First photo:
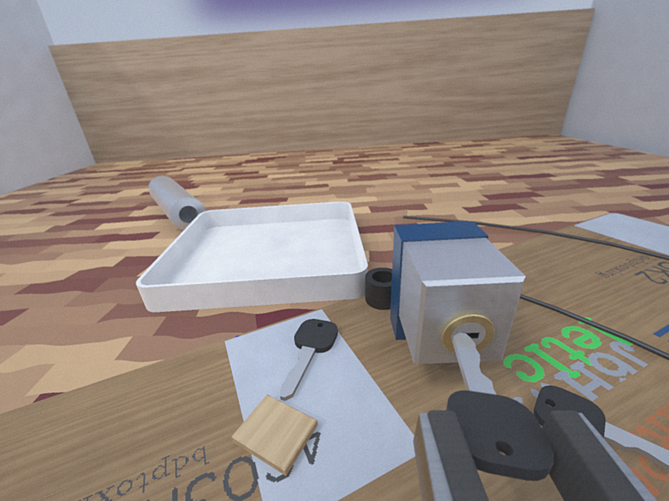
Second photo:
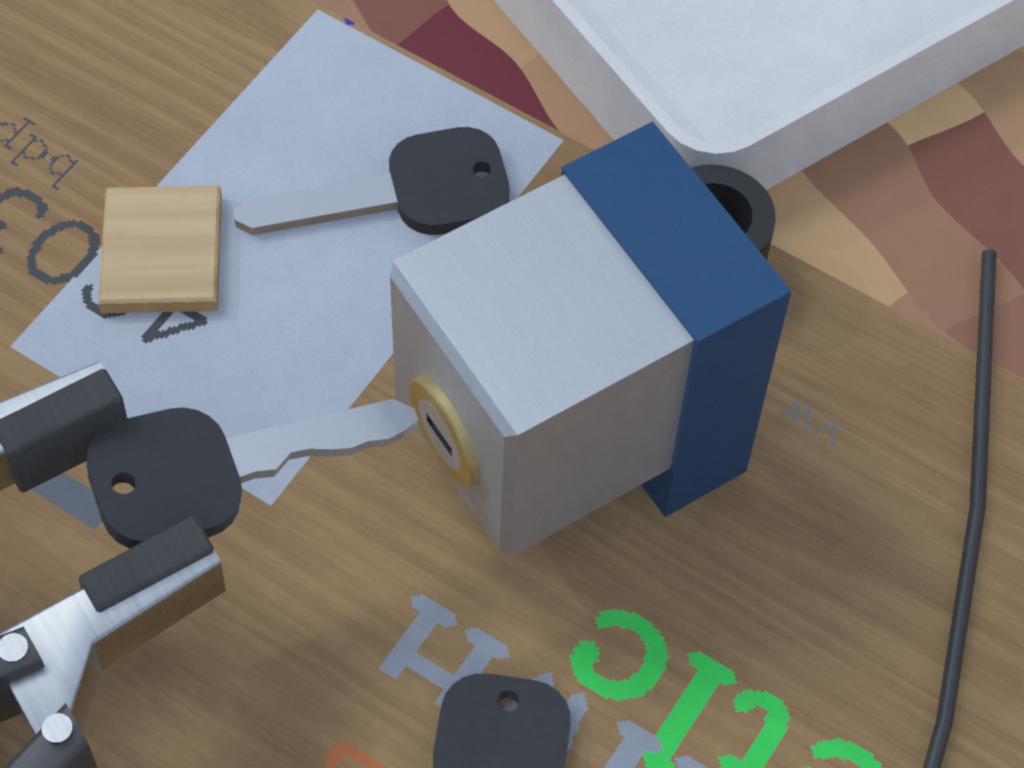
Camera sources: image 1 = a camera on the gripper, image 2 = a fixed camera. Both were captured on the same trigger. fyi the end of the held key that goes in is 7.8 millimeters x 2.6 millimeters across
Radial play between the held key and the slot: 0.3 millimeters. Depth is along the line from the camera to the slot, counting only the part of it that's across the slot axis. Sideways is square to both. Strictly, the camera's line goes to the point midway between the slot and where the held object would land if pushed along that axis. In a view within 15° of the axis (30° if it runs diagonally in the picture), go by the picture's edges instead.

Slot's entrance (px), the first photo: (468, 335)
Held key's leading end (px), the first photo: (461, 335)
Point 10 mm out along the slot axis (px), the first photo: (478, 354)
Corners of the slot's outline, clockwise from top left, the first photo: (458, 333), (479, 332), (478, 338), (457, 339)
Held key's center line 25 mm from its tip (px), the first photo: (476, 379)
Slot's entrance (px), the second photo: (439, 434)
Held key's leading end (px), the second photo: (415, 417)
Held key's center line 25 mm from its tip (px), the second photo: (277, 451)
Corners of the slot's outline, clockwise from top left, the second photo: (426, 412), (452, 448), (452, 457), (426, 421)
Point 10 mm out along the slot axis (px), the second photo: (389, 461)
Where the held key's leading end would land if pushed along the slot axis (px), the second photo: (427, 411)
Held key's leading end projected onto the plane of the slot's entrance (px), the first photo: (459, 331)
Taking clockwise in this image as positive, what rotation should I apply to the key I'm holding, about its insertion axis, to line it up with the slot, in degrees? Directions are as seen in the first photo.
-3°
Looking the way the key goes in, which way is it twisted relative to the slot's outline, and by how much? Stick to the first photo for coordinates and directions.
Clockwise, 3°
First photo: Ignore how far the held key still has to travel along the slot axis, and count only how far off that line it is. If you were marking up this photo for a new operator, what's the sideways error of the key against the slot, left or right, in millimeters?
Left, 2.2 mm
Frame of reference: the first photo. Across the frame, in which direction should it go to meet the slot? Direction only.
right
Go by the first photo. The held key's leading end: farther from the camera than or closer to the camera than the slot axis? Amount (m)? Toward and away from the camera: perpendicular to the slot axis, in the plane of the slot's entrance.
0.0040 m closer
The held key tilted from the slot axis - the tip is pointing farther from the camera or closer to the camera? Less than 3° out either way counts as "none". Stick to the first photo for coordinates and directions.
Farther
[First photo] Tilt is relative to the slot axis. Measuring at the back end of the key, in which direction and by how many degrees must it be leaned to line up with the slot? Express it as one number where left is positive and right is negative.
-5°
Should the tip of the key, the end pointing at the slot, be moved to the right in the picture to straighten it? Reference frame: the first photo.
No
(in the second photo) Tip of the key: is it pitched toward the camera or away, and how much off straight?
Away, 4°
